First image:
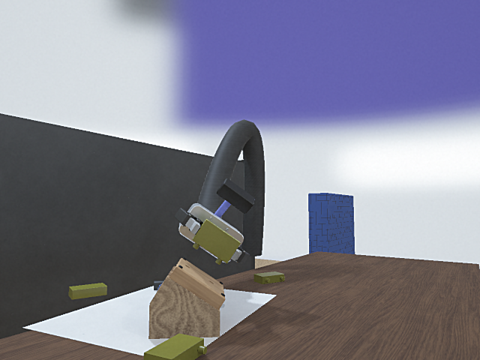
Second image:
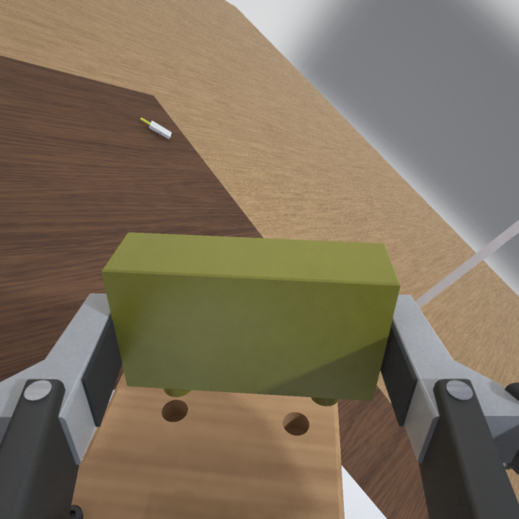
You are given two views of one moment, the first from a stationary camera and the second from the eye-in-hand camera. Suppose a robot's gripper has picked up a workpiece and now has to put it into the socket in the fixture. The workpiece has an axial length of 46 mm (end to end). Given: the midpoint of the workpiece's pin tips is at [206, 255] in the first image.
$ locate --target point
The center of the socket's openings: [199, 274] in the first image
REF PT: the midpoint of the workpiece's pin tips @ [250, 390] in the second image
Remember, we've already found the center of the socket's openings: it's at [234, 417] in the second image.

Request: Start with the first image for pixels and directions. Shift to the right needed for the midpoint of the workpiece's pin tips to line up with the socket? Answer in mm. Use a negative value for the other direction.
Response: +6.9
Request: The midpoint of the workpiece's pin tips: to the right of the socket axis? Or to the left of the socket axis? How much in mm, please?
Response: 6.9 mm left
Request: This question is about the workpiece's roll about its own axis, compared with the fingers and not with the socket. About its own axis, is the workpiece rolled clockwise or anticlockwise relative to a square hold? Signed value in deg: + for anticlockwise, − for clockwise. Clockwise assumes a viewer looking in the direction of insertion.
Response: -4
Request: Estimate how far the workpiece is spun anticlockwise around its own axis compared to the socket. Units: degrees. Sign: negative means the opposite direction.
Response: +2
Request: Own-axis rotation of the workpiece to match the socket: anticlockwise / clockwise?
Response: Clockwise
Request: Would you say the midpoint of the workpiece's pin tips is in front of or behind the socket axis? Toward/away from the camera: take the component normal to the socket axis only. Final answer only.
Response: Behind
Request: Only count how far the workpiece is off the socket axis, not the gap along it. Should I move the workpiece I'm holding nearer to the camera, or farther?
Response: I should move it nearer.
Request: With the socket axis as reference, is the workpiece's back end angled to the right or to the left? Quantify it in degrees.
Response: 1 degree right
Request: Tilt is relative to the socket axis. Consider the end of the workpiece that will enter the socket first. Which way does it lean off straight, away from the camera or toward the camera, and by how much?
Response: Away from the camera, 2°
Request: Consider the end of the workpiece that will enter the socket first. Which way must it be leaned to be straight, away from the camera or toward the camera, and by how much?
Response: Toward the camera, 2°
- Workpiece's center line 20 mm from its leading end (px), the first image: [213, 244]
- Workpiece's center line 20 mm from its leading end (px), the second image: [251, 338]
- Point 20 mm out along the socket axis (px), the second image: [234, 378]
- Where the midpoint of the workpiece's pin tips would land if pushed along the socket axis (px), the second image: [249, 444]
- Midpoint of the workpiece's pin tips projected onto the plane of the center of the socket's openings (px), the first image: [196, 270]
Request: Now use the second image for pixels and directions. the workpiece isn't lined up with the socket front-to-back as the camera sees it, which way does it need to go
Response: back, away from the camera
